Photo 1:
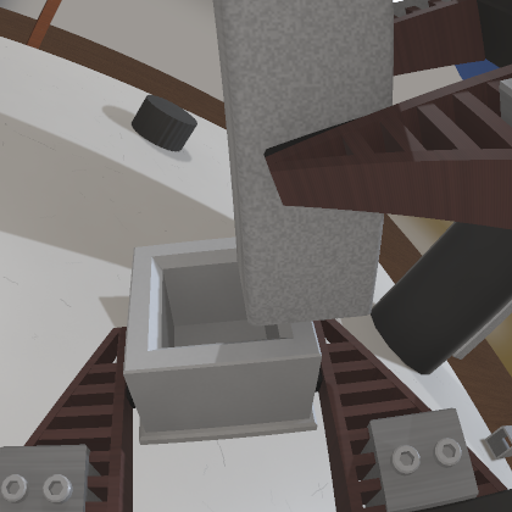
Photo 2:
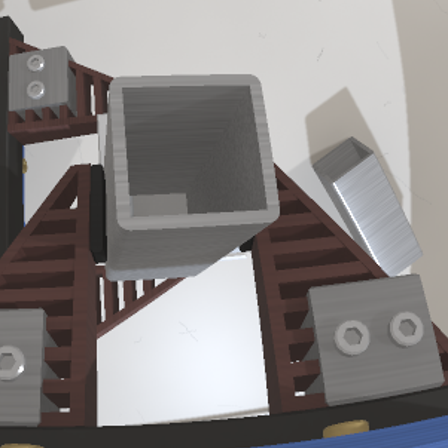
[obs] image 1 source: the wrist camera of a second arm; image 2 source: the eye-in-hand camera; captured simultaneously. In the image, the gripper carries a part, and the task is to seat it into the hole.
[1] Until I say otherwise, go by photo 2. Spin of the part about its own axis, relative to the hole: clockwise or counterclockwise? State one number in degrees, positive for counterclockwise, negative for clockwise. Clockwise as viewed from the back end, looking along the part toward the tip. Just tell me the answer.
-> 0
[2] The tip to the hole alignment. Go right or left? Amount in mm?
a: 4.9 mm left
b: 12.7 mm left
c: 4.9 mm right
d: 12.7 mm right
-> c
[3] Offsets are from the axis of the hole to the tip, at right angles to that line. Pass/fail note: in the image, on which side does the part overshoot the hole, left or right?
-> Left
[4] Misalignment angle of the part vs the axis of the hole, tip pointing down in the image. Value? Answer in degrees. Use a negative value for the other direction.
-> +1
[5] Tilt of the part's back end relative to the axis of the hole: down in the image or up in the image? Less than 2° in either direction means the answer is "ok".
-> ok
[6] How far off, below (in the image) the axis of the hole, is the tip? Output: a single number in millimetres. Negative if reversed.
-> +14.7
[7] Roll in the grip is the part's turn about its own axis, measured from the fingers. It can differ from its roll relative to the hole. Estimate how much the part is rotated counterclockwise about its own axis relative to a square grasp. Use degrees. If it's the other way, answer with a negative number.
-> 0
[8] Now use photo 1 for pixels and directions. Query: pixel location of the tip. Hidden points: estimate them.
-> (300, 283)
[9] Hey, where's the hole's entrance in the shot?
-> (215, 292)
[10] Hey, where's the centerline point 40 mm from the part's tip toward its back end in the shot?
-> (296, 38)
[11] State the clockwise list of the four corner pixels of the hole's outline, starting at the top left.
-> (161, 261), (263, 252), (280, 330), (159, 341)
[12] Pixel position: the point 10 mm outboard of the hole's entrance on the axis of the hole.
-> (211, 251)
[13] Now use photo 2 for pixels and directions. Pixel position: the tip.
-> (150, 232)
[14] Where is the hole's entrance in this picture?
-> (171, 173)
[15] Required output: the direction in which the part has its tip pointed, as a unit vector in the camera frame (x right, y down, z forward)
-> [-0.01, 0.31, 0.95]
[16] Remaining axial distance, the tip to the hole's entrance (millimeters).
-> 5.9 mm
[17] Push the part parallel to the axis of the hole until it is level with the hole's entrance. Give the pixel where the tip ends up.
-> (151, 237)
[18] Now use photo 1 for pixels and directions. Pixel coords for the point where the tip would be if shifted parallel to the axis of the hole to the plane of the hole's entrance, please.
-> (298, 307)
